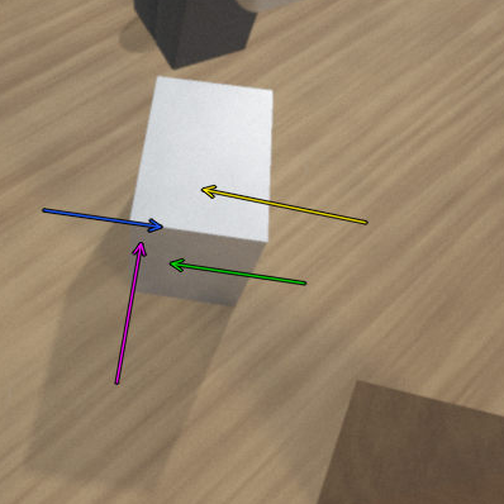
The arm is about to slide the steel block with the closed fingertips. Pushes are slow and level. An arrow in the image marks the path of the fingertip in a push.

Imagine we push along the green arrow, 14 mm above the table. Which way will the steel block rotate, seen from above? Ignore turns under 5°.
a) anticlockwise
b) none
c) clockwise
c
